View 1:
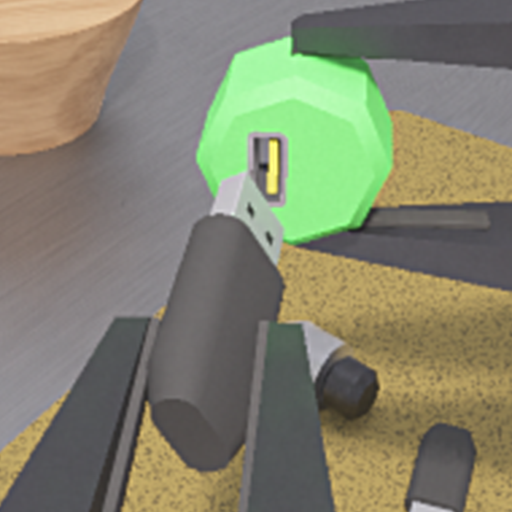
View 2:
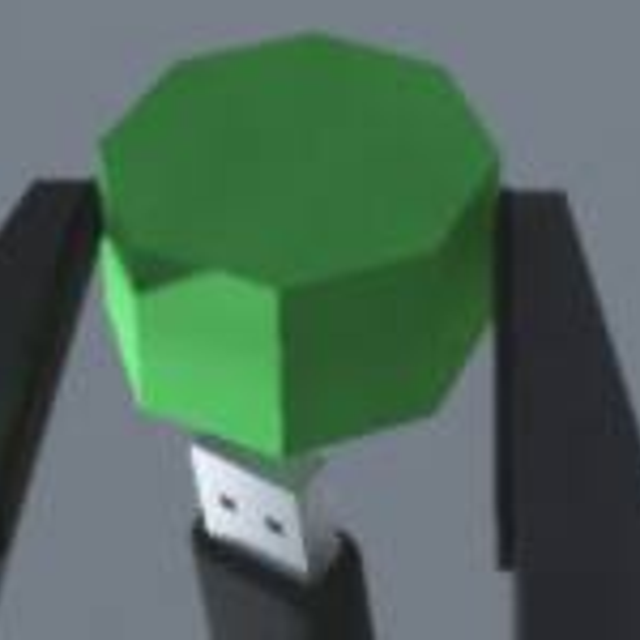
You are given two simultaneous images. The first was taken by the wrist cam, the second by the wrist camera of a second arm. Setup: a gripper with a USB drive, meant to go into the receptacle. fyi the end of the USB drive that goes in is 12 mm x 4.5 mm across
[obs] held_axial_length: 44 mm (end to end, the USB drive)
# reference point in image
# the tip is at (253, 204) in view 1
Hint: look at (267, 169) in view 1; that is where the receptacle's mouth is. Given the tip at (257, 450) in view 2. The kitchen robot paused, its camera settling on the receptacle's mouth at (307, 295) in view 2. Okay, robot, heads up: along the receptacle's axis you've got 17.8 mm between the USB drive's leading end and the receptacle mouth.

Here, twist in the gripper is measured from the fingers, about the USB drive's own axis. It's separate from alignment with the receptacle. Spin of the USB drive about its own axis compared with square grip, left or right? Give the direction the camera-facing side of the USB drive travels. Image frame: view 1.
left
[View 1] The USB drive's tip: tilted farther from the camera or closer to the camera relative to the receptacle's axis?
closer
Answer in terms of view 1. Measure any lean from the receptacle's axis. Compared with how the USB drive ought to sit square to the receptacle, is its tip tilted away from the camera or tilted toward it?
Toward it
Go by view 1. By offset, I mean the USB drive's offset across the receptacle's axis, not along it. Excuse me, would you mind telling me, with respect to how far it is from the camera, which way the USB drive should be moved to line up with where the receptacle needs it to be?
Farther from the camera
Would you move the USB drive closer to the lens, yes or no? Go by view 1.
No
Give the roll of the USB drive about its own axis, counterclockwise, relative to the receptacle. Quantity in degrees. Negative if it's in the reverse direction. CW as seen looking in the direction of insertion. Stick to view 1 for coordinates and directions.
30
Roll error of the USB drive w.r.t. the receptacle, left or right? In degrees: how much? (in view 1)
30° left
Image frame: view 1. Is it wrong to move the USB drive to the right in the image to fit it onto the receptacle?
No
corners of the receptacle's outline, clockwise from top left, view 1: (252, 136), (282, 138), (280, 202), (252, 200)
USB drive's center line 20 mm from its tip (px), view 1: (228, 297)
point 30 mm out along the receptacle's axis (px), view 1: (246, 281)
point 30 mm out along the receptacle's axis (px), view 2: (313, 558)
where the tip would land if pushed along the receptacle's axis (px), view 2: (251, 290)
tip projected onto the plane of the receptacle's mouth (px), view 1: (265, 144)
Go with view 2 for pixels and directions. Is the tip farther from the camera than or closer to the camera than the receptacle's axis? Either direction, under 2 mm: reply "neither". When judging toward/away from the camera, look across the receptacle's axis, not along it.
neither
